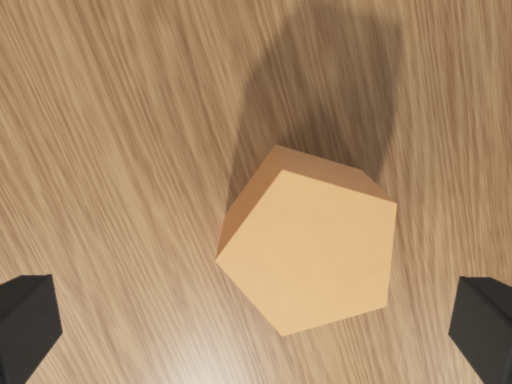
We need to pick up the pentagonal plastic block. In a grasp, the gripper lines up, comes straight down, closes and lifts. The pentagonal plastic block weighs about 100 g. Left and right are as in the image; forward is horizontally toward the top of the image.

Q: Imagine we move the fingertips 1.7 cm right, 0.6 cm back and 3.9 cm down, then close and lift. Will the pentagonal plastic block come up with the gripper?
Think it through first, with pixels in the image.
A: Open fingertips: (161, 252) and (443, 254)
Their height above the table: 3.5 cm
Way in: clear.
The fingers overlap it by 0.8 cm from their tips.
Width at the pads: 6.0 cm
Once gripped, the pads press on it head-on.
Weight: about 100 g
Center of mass: (304, 233), 0.2 cm horizontally from the middle of where it's gripped
The pads can hold that.
Answer: Yes
